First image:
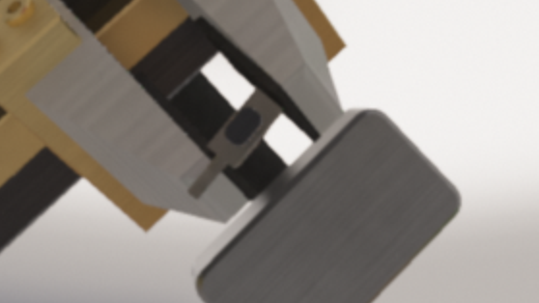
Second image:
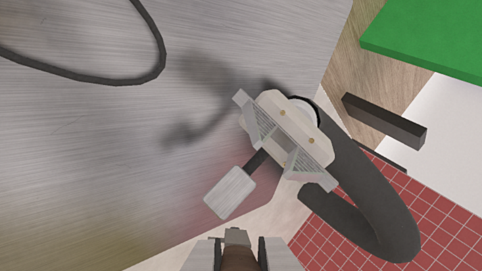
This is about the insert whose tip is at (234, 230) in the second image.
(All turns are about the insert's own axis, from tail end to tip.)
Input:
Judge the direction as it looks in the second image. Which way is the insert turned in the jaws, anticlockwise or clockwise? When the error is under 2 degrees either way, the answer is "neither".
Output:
Clockwise
